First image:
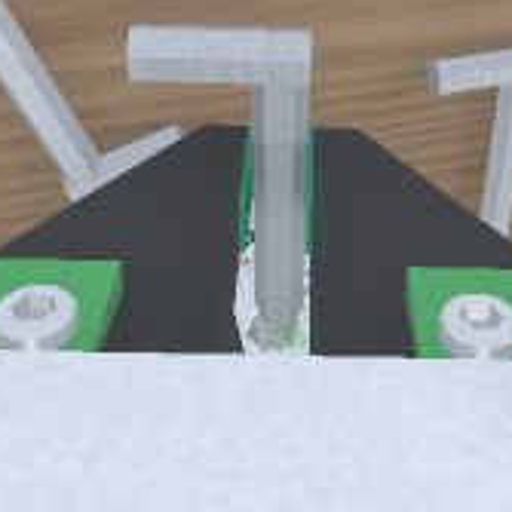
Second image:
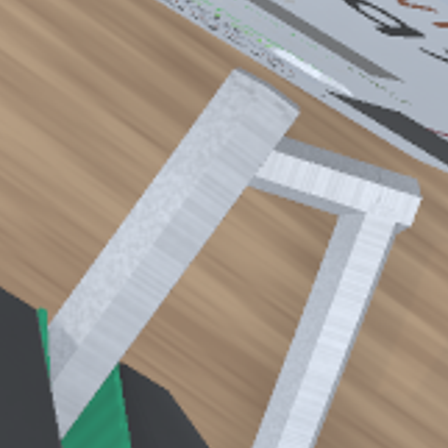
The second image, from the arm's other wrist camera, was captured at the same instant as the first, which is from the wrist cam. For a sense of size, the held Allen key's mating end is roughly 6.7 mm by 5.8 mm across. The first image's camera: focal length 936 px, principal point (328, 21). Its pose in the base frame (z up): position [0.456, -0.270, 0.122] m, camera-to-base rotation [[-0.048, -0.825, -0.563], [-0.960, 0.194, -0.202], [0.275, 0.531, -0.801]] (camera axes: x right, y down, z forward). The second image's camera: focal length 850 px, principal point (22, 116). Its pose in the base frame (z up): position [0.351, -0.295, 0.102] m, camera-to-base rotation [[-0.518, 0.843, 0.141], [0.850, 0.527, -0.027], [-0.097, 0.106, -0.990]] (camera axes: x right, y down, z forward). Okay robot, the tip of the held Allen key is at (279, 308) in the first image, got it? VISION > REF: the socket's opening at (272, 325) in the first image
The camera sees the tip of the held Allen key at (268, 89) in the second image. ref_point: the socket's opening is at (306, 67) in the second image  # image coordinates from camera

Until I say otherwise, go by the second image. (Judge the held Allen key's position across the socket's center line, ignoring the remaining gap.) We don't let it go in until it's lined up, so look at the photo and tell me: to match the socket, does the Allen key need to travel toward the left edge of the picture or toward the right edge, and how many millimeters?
Toward the right edge, 1 mm
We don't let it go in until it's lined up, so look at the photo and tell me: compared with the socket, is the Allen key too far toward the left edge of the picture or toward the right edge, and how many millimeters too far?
Toward the left edge, 1 mm
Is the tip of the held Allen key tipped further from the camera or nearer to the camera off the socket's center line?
further
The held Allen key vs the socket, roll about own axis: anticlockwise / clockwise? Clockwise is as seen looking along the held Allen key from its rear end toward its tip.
clockwise
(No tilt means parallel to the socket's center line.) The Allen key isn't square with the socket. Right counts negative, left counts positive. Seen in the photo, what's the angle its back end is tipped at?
2°
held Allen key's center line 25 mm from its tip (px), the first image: (279, 188)
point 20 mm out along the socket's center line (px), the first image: (259, 227)
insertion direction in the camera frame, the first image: [0.05, 0.83, 0.56]
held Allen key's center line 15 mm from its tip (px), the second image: (155, 246)
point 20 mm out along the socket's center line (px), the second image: (163, 282)
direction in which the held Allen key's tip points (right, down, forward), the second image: [0.58, -0.82, -0.06]
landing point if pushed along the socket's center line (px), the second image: (289, 58)
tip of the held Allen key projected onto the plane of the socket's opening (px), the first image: (280, 320)
